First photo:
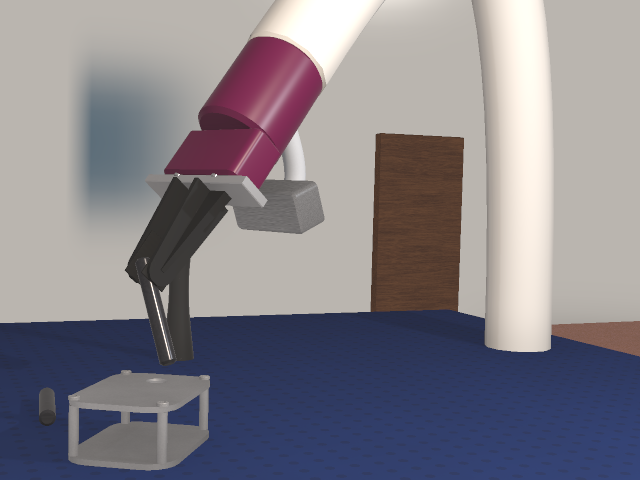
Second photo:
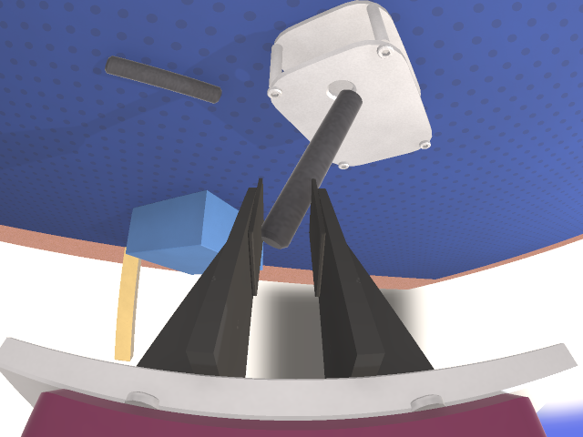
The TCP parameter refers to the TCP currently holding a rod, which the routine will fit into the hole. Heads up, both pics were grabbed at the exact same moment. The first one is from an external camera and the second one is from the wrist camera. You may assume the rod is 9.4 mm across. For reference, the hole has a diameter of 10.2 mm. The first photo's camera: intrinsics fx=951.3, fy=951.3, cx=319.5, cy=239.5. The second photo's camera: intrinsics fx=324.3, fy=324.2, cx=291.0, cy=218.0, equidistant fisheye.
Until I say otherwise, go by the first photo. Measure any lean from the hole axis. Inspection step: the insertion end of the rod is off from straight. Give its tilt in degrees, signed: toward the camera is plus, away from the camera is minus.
22°

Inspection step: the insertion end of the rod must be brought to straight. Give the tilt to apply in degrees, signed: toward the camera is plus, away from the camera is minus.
-22°

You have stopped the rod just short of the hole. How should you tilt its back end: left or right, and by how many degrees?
Right, 15°

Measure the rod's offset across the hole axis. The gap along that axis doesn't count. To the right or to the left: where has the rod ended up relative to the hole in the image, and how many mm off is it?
To the right, 6.2 mm

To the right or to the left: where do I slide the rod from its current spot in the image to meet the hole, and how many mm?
To the left, 6.2 mm

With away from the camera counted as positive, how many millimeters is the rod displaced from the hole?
1.9 mm

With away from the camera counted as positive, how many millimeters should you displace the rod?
-1.9 mm
